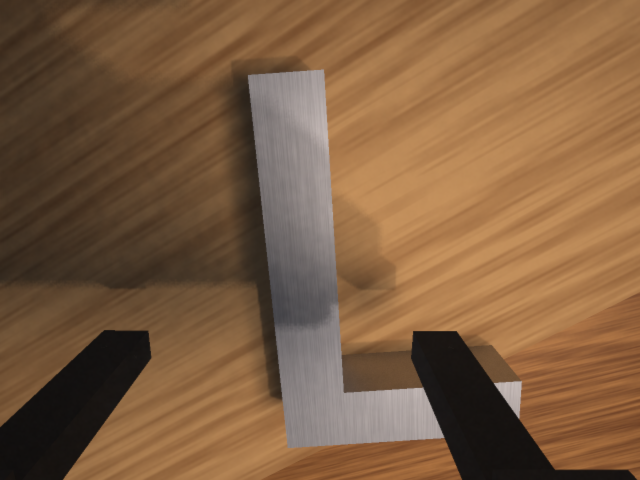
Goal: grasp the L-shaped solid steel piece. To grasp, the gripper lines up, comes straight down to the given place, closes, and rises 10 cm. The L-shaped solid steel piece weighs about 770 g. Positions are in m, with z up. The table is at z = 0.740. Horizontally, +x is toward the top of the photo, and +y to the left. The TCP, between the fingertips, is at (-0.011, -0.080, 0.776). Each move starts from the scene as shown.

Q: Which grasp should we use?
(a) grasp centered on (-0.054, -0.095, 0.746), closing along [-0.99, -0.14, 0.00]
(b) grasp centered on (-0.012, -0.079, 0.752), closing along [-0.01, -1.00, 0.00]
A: (b)

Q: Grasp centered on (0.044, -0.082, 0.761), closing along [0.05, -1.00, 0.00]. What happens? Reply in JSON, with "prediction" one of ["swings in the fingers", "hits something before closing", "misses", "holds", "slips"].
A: {"prediction": "swings in the fingers"}

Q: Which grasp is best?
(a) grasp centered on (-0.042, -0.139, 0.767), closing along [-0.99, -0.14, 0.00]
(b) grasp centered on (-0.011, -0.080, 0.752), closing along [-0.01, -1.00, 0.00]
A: (b)
